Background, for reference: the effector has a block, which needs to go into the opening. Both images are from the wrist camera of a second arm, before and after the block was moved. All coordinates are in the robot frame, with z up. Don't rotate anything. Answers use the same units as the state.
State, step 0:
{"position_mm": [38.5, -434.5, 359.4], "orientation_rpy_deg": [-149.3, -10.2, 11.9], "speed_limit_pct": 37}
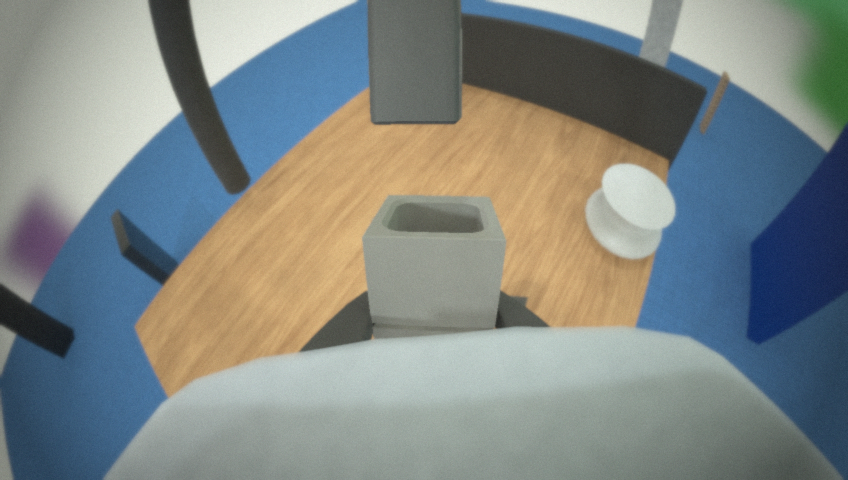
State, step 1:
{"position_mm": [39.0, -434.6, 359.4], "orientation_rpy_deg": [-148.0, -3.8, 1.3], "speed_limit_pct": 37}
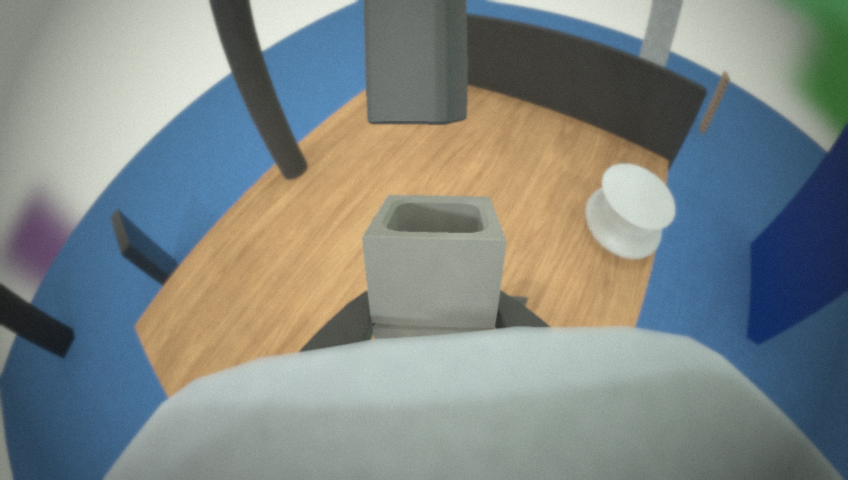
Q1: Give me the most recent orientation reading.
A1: [-148.0, -3.8, 1.3]
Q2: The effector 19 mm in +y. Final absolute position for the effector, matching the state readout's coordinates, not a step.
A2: [39.0, -415.6, 359.4]
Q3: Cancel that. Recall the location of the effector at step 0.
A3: [38.5, -434.5, 359.4]
